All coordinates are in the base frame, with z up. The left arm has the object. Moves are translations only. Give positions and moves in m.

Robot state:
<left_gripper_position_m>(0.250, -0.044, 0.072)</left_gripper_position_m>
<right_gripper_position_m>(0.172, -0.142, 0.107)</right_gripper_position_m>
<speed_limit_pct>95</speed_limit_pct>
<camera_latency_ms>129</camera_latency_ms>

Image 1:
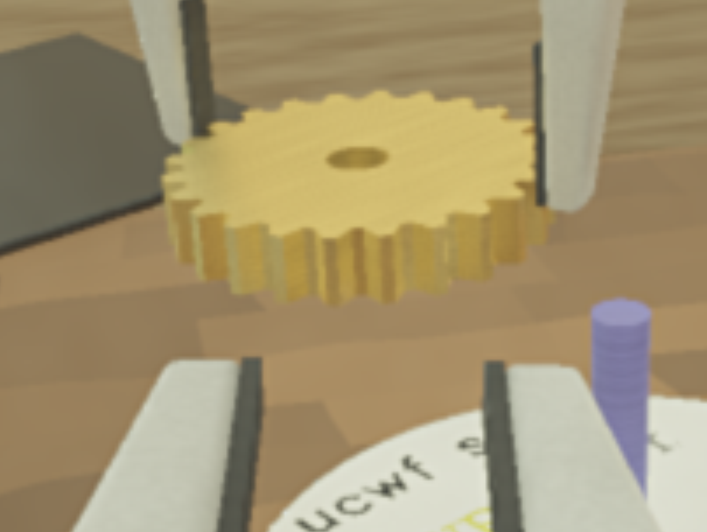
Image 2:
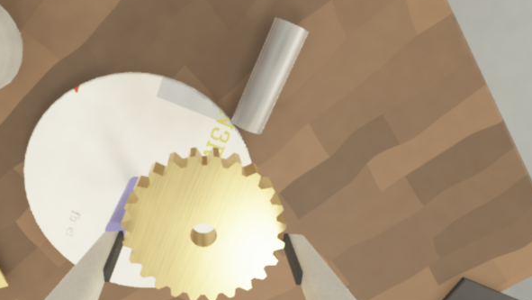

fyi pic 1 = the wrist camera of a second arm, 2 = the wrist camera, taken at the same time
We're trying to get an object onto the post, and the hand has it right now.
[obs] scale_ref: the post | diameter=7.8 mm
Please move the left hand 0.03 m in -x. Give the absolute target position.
(0.220, -0.044, 0.072)
